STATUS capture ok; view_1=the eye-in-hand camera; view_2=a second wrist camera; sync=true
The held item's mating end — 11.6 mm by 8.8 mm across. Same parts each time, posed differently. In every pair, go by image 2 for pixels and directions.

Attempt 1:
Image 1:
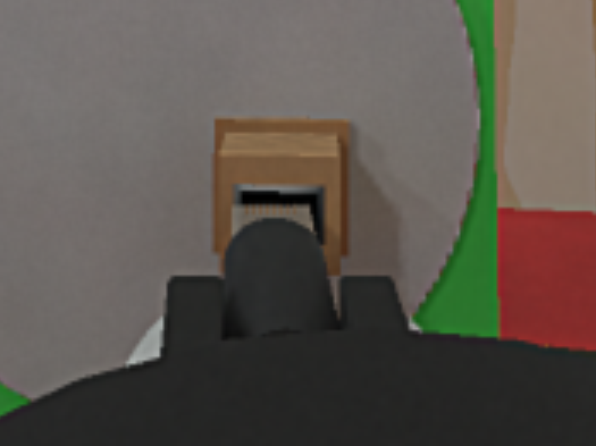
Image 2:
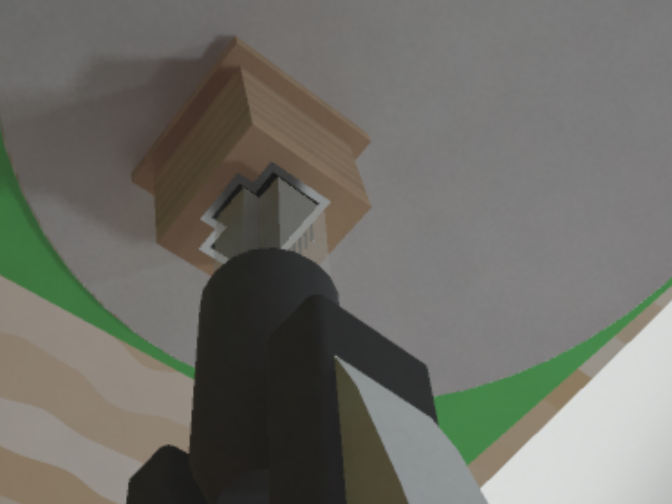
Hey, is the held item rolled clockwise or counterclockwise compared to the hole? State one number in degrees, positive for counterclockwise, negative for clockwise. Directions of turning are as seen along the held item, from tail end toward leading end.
0.0
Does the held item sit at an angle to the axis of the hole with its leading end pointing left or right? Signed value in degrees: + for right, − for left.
+5.6
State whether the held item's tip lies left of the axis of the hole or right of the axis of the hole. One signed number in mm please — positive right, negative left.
0
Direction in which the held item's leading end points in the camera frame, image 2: [-0.01, -0.65, 0.76]

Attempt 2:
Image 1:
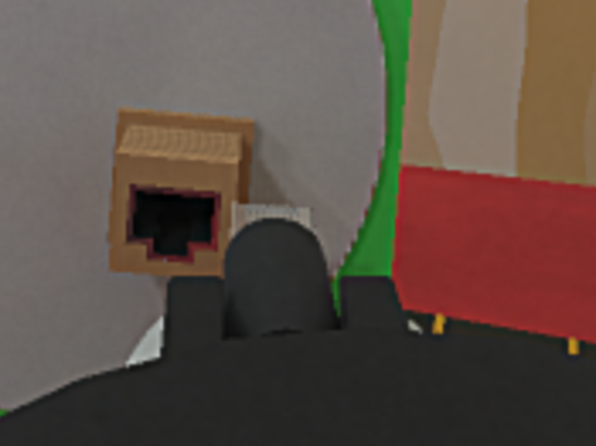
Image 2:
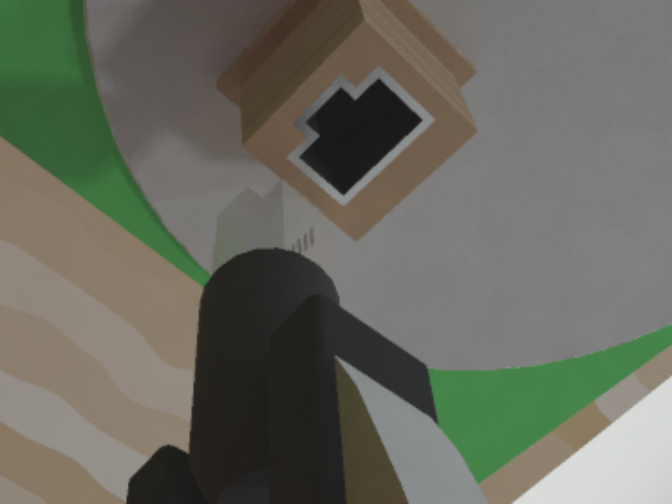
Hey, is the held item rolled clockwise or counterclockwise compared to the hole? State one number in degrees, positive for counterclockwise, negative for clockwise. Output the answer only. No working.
+0.5
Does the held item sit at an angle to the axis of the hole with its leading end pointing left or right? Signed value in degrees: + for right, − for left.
+1.8
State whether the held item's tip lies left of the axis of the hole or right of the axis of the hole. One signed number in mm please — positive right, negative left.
-11
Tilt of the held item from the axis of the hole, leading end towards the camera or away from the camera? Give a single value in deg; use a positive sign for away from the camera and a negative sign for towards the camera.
-1.0
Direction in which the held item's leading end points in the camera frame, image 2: [-0.01, -0.65, 0.76]

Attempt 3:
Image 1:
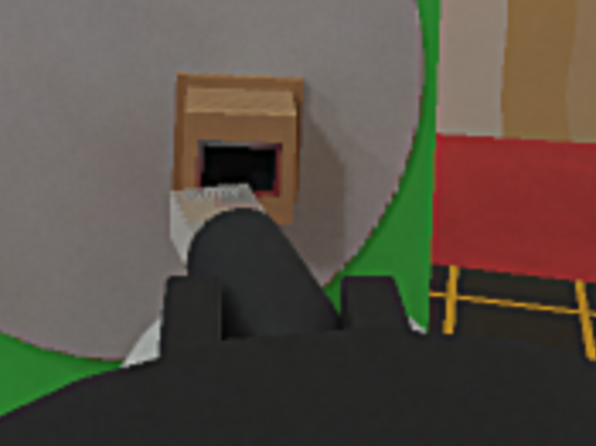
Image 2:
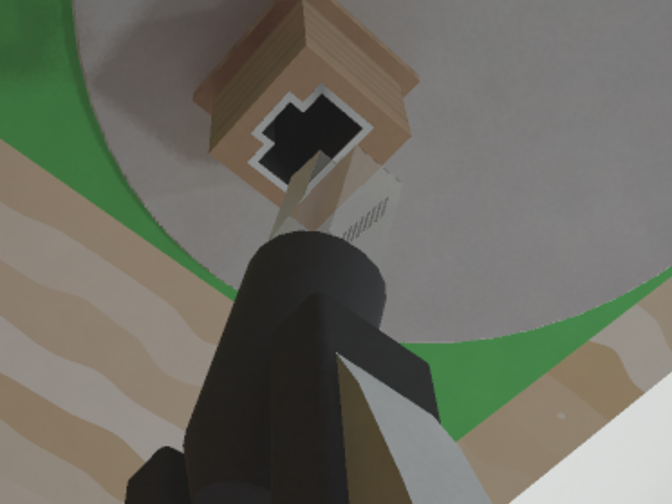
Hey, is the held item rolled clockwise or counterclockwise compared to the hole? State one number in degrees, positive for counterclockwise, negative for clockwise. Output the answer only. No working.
+2.3
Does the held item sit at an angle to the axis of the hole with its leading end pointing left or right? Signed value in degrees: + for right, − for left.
+14.6
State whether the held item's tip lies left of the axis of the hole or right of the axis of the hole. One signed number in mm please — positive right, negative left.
+3
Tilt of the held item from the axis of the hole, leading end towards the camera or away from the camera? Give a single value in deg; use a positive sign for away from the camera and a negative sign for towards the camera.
-6.6
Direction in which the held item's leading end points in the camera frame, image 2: [0.23, -0.73, 0.64]

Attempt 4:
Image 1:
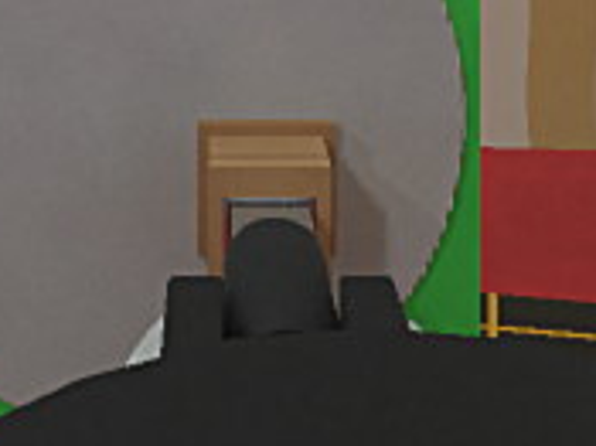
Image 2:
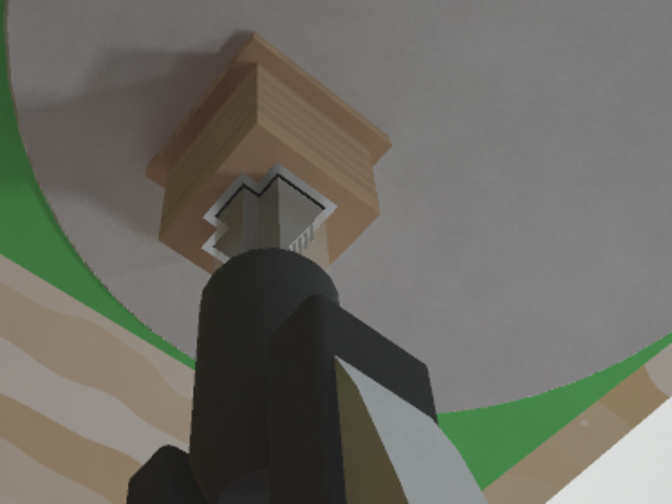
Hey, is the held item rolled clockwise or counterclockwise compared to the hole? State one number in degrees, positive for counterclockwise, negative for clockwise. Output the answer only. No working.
0.0
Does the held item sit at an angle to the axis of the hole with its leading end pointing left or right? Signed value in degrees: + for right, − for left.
+0.1
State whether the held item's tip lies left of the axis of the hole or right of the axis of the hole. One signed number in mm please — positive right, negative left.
0
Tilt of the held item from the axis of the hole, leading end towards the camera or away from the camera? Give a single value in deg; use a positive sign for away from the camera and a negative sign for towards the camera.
0.0
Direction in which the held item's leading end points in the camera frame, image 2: [-0.01, -0.65, 0.76]
